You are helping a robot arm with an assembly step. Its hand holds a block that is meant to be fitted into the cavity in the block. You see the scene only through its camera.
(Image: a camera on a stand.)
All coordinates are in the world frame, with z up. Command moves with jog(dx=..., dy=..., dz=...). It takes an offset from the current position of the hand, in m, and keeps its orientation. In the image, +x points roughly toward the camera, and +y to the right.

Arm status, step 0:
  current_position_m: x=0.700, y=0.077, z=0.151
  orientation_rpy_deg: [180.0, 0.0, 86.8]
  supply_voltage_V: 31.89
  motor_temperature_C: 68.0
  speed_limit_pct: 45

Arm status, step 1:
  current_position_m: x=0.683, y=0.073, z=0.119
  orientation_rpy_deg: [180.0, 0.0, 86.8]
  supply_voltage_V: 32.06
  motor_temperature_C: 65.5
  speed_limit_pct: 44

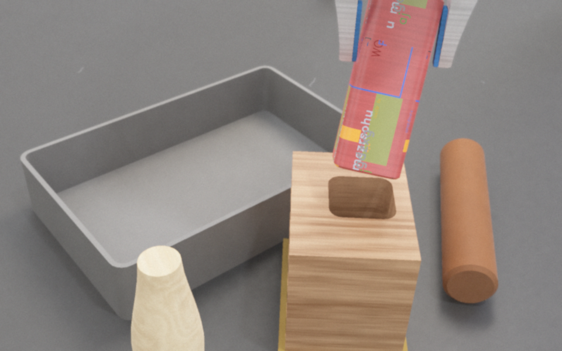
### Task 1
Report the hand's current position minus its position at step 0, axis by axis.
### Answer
x=-0.017, y=-0.004, z=-0.032

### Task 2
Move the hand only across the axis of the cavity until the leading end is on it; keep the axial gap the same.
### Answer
jog(dx=0.000, dy=0.000, dz=0.000)
